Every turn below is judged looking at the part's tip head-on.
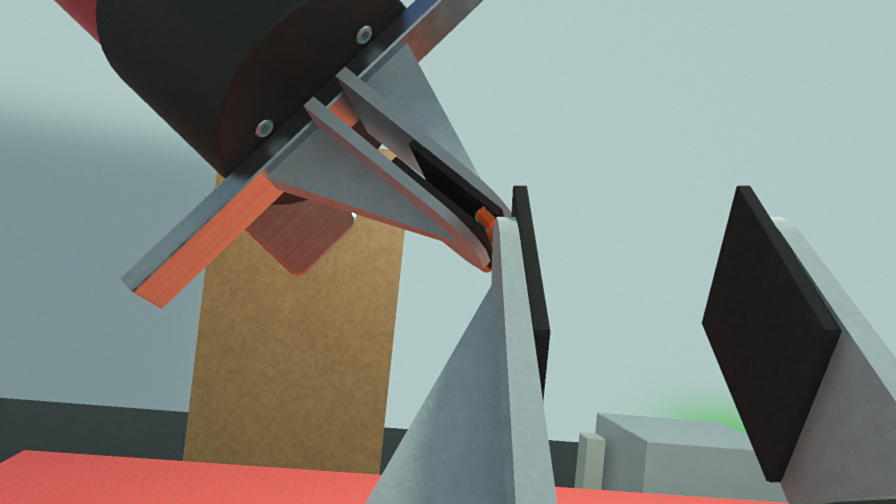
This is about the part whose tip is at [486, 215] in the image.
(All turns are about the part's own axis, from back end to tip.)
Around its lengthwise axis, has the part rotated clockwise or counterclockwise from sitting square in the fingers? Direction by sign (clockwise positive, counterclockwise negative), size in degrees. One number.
6
